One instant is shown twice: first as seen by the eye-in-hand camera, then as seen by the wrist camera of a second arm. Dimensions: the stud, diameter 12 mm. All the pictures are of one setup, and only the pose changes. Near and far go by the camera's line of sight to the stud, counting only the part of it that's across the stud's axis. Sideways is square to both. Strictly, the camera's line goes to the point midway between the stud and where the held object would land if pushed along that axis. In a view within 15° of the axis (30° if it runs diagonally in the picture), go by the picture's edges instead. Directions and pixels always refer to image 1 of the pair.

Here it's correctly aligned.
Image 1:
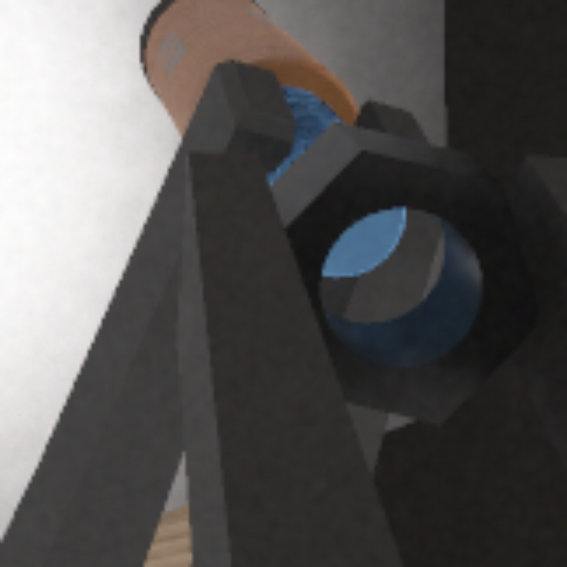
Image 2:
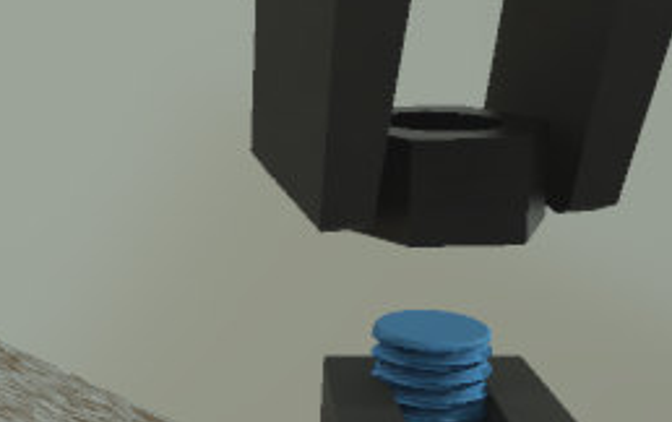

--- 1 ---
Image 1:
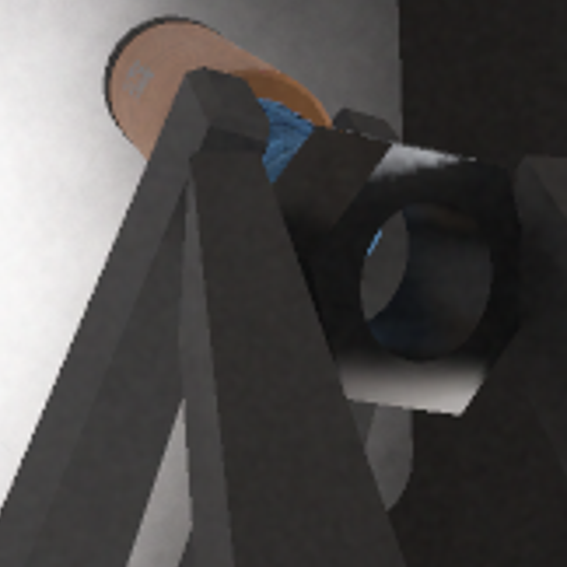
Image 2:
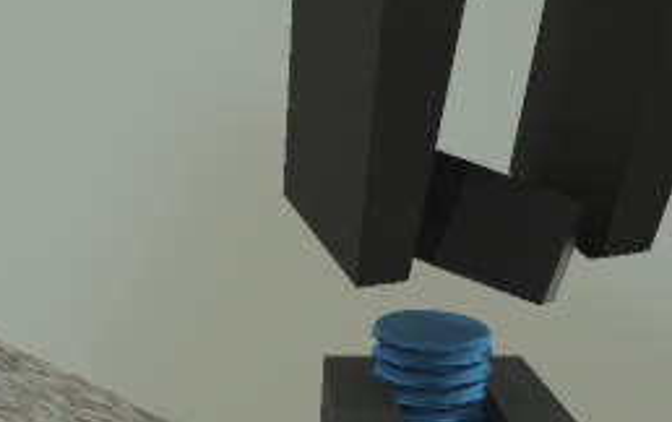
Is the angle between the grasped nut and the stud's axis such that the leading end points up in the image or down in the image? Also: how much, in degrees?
0°
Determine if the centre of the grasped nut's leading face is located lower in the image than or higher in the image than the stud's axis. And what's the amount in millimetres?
lower, 1.9 mm
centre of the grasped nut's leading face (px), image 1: (346, 252)
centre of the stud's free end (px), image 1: (318, 212)

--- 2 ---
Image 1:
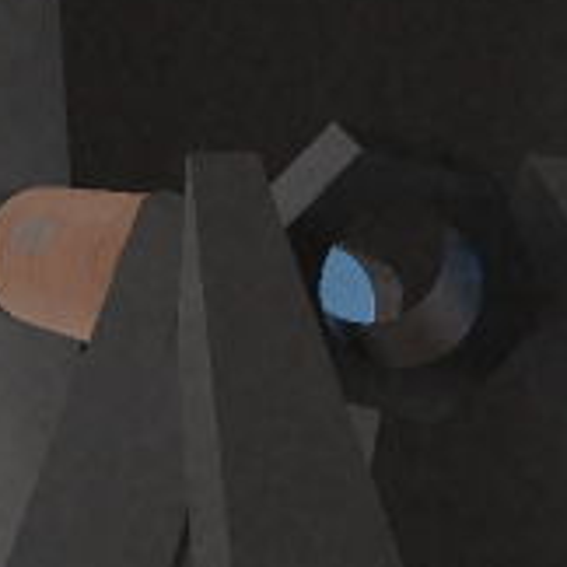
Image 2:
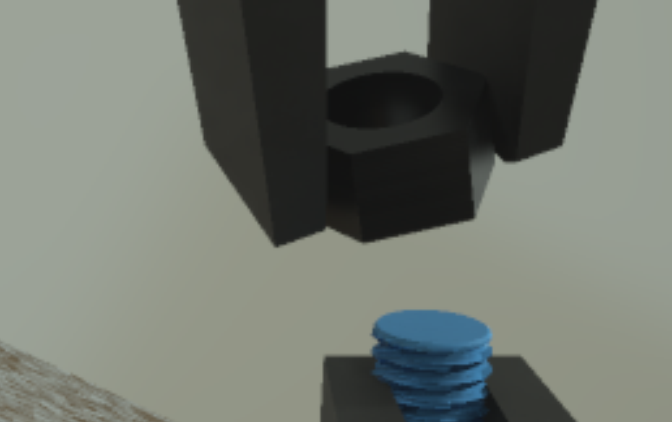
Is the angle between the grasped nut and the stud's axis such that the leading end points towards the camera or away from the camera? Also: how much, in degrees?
away, 13°
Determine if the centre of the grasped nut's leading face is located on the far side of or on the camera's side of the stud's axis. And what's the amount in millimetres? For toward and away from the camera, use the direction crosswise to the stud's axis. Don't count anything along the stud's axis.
camera's side, 2.8 mm
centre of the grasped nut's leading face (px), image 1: (369, 249)
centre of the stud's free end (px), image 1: (318, 310)

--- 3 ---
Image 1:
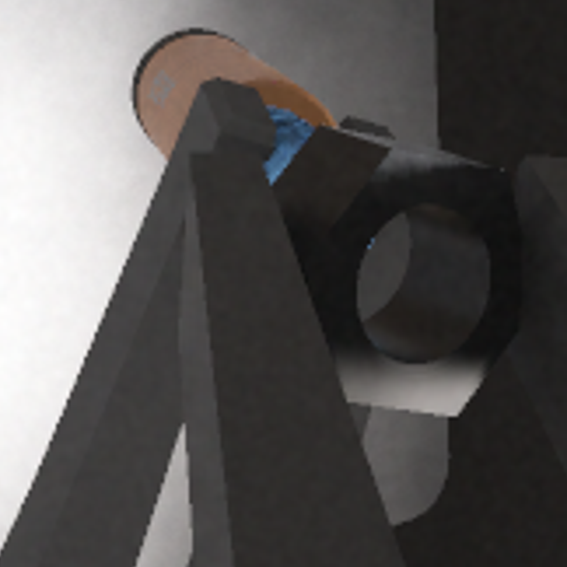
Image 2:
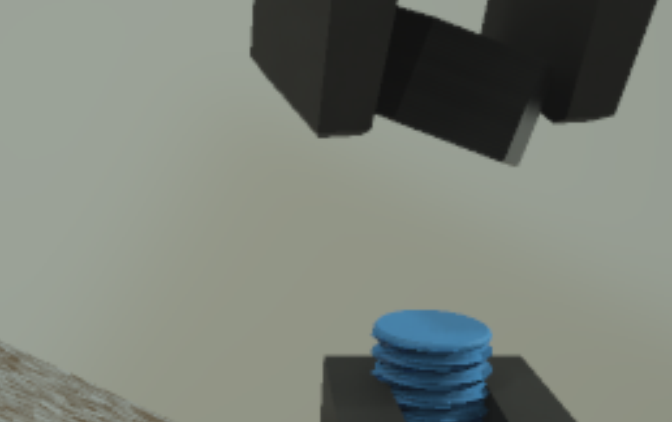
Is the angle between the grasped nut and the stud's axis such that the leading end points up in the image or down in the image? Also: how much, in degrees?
up, 2°
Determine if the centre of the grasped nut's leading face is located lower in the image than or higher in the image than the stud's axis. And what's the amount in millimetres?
higher, 0.9 mm
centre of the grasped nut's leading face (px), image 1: (347, 250)
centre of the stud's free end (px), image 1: (319, 212)

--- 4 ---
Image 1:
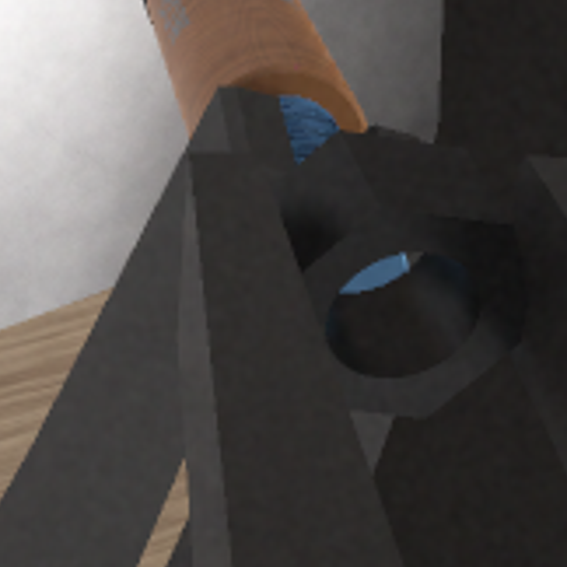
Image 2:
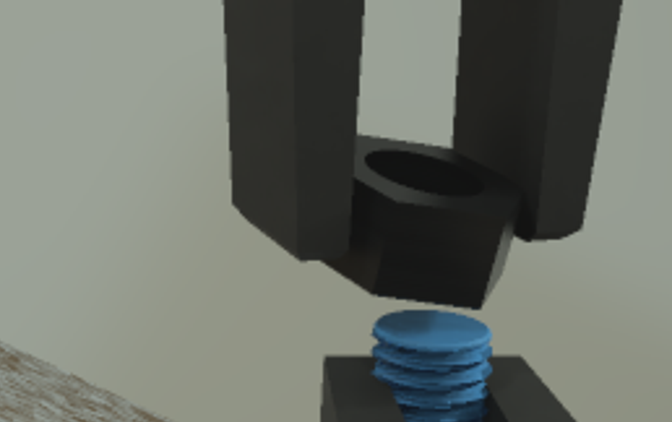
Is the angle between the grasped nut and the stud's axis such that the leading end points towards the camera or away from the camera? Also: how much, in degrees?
towards, 14°
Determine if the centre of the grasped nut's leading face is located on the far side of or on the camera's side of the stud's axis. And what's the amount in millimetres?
camera's side, 6.1 mm
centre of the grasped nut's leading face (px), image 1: (360, 233)
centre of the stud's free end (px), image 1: (342, 280)
